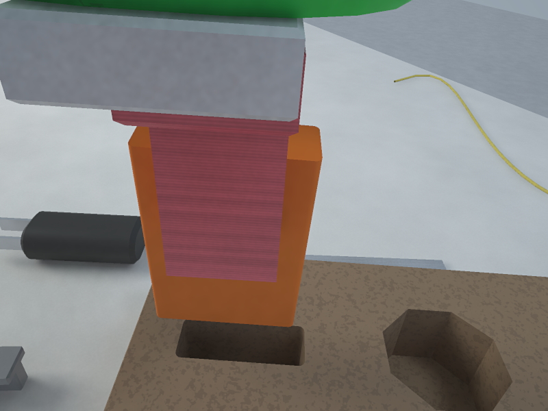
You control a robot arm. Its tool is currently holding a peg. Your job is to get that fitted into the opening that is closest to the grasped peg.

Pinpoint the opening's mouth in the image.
[242, 341]
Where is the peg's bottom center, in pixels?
[227, 302]
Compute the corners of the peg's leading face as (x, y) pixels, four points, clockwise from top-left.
[166, 279], [293, 288], [293, 327], [155, 317]
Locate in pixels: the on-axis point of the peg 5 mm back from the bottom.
[227, 290]
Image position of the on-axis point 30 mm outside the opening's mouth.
[243, 267]
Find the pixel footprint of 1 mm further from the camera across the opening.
2.8
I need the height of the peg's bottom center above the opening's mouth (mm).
16.6 mm
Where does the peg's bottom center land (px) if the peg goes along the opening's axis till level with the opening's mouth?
[227, 340]
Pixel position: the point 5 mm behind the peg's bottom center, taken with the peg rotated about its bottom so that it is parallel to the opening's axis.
[227, 289]
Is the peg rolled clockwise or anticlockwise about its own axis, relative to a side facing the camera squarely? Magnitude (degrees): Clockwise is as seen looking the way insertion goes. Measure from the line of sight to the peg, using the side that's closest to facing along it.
Clockwise, 6°
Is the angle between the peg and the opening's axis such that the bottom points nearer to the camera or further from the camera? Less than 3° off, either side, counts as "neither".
Further
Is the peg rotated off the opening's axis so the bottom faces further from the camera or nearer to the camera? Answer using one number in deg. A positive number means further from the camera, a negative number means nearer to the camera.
5
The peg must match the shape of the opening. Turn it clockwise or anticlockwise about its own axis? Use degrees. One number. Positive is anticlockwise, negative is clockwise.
-1
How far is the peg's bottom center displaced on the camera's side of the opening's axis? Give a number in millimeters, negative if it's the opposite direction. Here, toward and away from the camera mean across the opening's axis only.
-0.4
